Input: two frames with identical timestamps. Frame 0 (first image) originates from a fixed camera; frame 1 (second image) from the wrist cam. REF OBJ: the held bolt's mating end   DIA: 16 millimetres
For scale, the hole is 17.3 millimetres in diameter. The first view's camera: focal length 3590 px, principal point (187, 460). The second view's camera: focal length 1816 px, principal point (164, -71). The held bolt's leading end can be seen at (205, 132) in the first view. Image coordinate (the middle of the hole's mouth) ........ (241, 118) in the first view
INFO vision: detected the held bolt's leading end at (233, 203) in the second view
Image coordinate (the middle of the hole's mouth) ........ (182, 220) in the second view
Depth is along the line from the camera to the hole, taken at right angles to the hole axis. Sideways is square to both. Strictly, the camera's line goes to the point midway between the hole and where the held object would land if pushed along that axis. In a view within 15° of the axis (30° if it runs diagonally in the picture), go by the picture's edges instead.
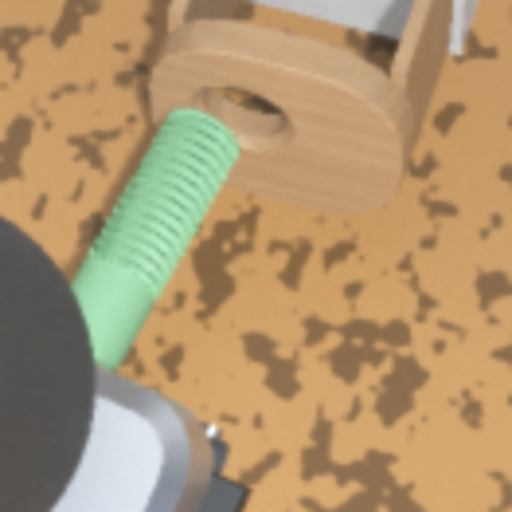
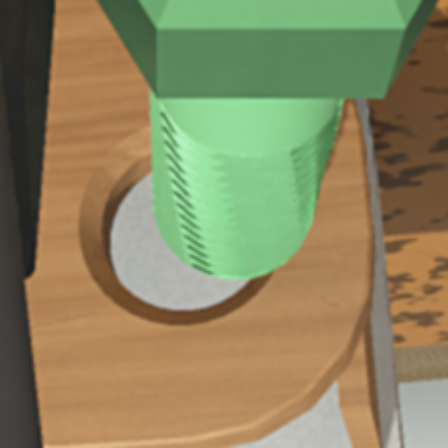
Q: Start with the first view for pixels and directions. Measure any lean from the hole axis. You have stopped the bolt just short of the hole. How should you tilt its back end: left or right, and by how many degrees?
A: Right, 8.2°

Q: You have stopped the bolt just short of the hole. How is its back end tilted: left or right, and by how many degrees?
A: Left, 8.2°

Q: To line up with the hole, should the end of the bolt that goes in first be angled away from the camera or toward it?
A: away

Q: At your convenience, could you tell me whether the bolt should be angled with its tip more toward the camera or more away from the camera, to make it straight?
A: Away

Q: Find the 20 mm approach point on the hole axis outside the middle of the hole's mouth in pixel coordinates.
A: (209, 205)

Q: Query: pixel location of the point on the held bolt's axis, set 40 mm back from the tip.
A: (110, 299)

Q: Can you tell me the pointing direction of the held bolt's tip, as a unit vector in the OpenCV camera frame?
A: [0.45, -0.81, 0.39]

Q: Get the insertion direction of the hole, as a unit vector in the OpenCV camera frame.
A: [0.31, -0.85, 0.42]

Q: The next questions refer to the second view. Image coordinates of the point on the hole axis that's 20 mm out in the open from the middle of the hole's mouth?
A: (152, 158)

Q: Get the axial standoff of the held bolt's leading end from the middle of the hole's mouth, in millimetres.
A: 5 mm

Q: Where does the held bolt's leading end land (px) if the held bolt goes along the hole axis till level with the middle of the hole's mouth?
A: (239, 218)

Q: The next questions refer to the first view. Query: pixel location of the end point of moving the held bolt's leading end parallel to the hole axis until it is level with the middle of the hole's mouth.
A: (213, 110)
